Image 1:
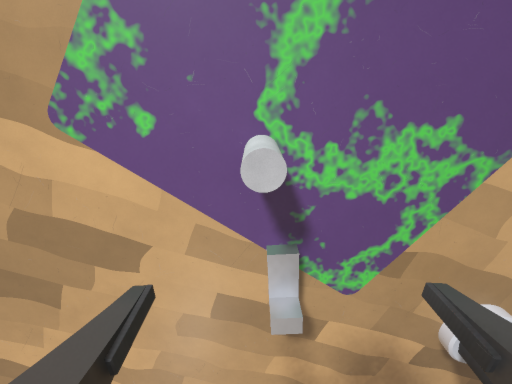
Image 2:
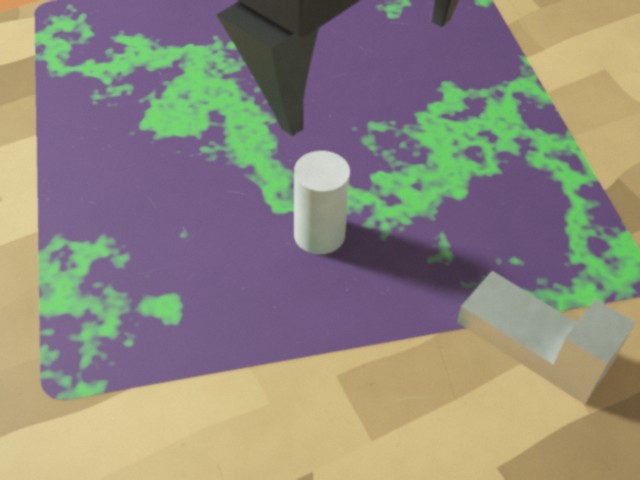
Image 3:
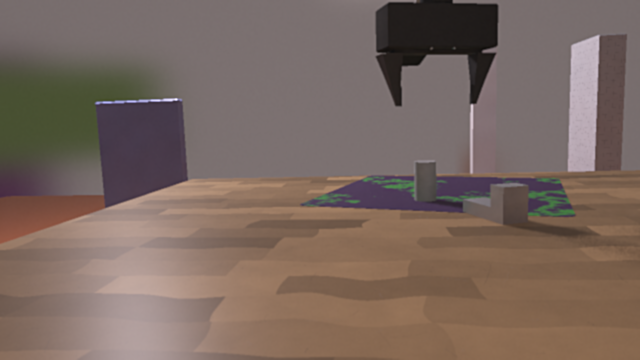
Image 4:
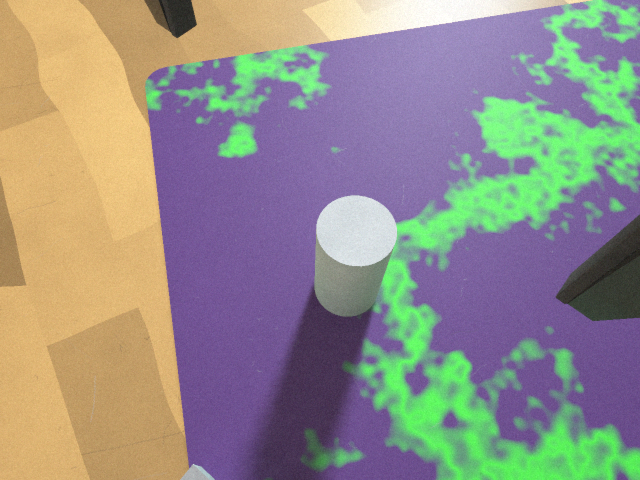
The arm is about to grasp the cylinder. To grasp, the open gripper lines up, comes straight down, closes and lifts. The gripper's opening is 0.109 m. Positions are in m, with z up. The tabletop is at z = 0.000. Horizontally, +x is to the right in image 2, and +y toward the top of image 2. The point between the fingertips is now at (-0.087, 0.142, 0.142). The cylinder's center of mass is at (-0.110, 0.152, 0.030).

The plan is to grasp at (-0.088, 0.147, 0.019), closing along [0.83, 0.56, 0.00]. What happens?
A finger catches its edge, and pushes it aside.
